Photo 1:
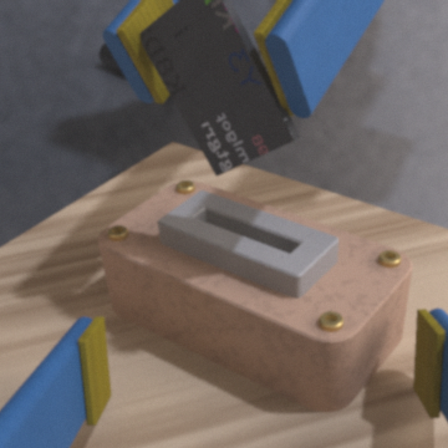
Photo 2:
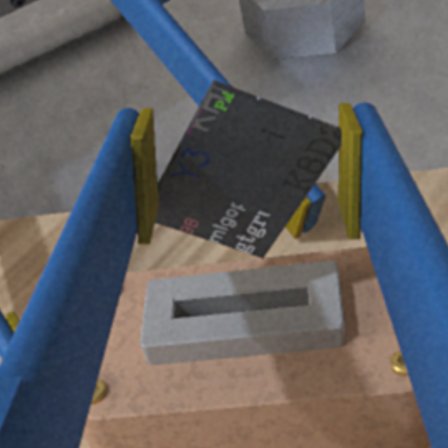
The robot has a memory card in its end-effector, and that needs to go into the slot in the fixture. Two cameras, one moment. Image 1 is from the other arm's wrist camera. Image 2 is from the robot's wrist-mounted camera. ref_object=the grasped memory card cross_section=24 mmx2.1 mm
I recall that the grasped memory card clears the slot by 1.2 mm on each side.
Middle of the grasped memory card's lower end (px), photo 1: [256, 157]
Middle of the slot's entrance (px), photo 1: [245, 228]
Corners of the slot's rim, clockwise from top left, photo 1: [193, 216], [205, 207], [301, 242], [289, 252]
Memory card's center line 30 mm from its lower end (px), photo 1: [179, 15]
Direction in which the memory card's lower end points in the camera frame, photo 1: [0.49, 0.82, 0.30]
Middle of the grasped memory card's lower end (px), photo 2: [203, 235]
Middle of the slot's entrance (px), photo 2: [240, 301]
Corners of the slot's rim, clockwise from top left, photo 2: [174, 299], [307, 285], [308, 303], [173, 317]
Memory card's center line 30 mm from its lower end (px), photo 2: [276, 117]
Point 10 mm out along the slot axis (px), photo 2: [231, 266]
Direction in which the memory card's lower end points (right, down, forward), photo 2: [-0.41, 0.71, 0.57]
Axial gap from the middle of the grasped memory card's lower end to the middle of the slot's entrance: 18.6 mm
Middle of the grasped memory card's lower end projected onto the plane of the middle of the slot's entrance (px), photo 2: [221, 302]
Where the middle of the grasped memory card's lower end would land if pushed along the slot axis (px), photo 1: [258, 234]

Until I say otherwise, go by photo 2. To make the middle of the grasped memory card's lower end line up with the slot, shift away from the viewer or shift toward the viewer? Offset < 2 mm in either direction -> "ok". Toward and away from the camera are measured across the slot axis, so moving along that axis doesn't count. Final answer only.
ok

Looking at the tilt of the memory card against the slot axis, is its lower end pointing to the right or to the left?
Left

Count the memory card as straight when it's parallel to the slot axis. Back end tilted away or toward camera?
toward
